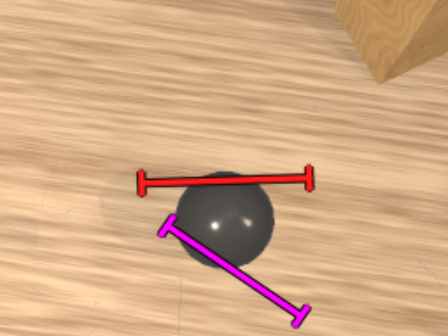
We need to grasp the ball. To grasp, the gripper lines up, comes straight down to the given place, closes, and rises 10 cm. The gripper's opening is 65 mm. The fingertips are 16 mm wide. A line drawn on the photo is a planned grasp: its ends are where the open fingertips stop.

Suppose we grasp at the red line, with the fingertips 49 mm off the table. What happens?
The fingers miss it, and close on air.
